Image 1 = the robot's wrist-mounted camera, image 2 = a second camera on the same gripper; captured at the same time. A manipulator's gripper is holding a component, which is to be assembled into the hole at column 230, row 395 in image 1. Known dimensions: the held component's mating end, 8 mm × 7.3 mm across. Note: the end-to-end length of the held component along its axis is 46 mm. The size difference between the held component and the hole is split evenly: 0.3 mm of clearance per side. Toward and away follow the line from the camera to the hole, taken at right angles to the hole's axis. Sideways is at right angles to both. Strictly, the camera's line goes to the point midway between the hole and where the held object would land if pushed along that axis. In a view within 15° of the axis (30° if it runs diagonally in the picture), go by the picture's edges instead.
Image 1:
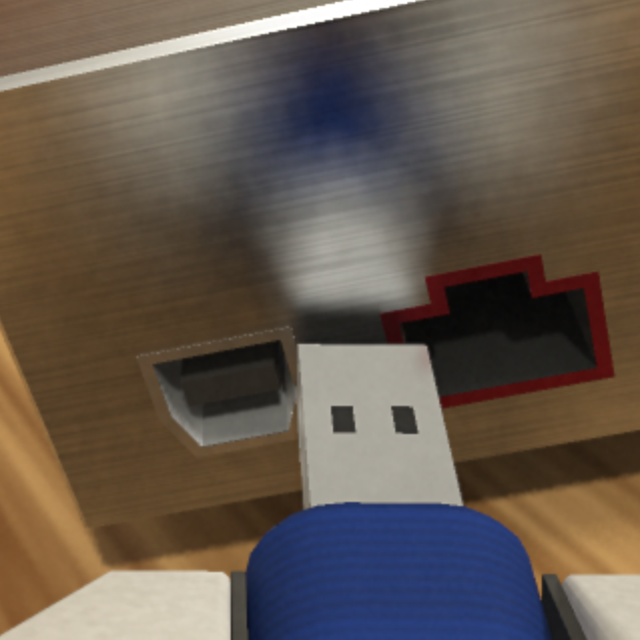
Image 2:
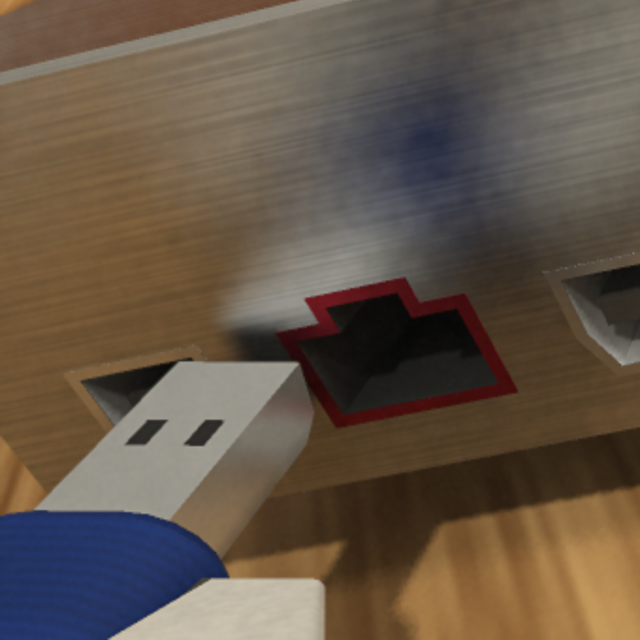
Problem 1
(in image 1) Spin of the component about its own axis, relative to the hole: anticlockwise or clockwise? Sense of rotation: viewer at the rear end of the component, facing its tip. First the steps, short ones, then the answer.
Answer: Across its tip, its midline runs from (296, 385) to (421, 386)
Matched to the hole, that would run from (297, 397) to (420, 374)
So it's rolled about 15° clockwise
Answer: clockwise
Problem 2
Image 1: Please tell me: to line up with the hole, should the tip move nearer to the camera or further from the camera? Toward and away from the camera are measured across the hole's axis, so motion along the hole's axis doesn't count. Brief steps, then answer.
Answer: Image 1: tip at (358, 385), hole at (230, 395)
Image 2: tip at (255, 400), hole at (165, 410)
Let g be the gap along the axis, d the offset away from image 1's camera, and s the offset to the right in image 1
s ≈ 8.3 mm
In image 1 it looks -0.6 mm out along the axis: 0.74 g + 0.67 d - 0.05 s = -0.6
In image 2 it looks 3.9 mm across the axis (right is positive): 0.76 d + 0.65 s = 3.9
Solving: g = 1.5 mm, d = -2.0 mm
Answer: further
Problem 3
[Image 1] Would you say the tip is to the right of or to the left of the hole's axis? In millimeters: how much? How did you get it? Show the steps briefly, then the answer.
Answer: Tip at (358, 385), hole at (230, 395)
Gap along the axis ≈ 1.7 mm
Pushed straight in, it lands at (355, 365)
Its miss has a component of 126.7 px to the right
Scale that way ≈ 15.21 px/mm
Offset = 126.7 / 15.21 = 8.3 mm
Answer: 8.3 mm right
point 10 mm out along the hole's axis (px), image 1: (230, 541)
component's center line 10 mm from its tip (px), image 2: (135, 542)
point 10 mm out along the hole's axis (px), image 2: (37, 547)
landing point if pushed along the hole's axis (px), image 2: (271, 381)
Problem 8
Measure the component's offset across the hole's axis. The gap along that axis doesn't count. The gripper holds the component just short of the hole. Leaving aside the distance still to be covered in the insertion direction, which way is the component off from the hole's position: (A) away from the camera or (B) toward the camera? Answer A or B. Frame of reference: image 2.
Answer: B
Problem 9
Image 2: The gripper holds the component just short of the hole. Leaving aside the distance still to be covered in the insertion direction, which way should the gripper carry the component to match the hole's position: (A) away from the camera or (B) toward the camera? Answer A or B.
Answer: A
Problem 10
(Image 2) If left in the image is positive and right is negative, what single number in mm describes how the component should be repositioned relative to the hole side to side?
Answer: +4.1 mm
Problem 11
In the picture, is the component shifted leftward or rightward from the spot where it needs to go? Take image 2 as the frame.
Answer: It's shifted rightward.
